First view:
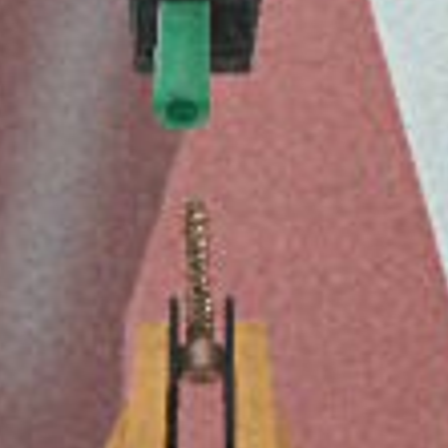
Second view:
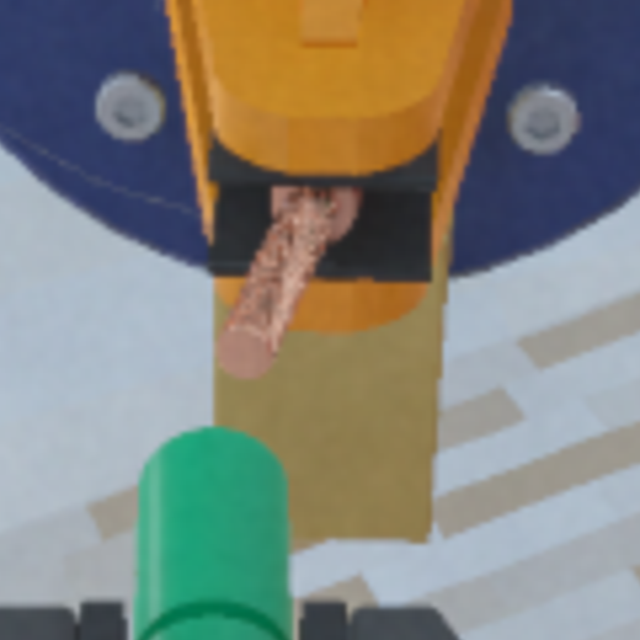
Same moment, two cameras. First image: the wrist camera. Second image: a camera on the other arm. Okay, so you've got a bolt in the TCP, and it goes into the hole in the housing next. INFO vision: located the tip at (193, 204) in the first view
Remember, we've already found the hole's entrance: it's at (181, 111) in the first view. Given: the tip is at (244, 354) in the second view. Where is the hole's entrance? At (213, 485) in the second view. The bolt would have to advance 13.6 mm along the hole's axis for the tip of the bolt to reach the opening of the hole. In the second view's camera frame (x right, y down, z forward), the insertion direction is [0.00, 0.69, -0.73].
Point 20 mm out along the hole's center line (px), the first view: (178, 237)
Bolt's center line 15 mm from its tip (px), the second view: (305, 221)
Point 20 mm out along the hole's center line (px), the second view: (213, 260)
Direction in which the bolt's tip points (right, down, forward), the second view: [-0.23, 0.63, -0.74]
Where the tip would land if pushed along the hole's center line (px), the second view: (246, 513)
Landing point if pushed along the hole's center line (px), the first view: (194, 121)
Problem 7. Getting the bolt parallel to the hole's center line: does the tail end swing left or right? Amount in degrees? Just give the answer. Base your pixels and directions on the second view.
Left, 13.0°
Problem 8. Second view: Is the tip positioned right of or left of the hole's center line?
Right
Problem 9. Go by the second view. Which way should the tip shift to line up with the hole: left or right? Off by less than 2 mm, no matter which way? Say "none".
none
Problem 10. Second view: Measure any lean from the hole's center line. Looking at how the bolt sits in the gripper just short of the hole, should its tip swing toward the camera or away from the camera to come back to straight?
Its tip should swing 3.2° away from the camera.
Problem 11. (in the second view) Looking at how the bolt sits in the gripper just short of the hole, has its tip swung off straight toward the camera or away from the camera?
Its tip has swung 3.2° toward the camera.
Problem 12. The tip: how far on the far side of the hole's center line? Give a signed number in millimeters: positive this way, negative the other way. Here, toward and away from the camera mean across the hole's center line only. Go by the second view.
2
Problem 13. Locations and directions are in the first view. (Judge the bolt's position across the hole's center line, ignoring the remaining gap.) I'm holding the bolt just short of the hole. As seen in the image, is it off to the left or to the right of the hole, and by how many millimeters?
To the right, 2 mm
